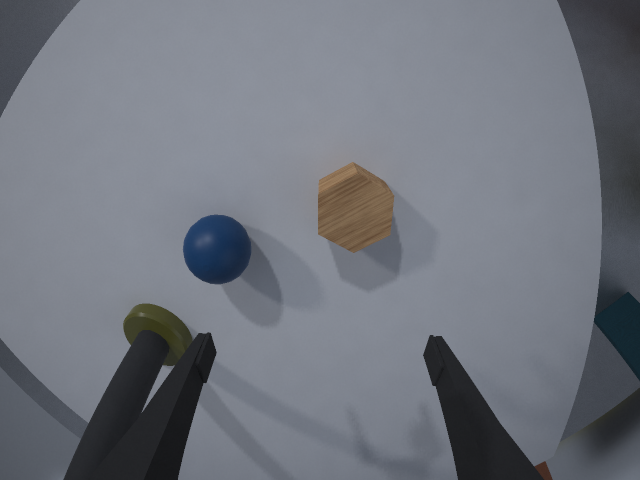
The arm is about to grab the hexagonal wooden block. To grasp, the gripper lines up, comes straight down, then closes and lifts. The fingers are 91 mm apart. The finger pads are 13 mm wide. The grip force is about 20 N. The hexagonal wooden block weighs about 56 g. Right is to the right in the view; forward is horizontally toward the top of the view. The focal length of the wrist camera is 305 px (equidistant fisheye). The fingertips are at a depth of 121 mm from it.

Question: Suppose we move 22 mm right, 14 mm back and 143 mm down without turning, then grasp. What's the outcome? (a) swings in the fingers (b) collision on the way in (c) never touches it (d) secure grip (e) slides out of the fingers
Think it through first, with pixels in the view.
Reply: Open fingertips: [293, 230] and [400, 231]
Their height above the table: 10 mm
Way in: clear.
The fingers overlap it by 26 mm from their tips.
They meet a corner or a slope.
That's too steep for friction to hold.
Answer: e
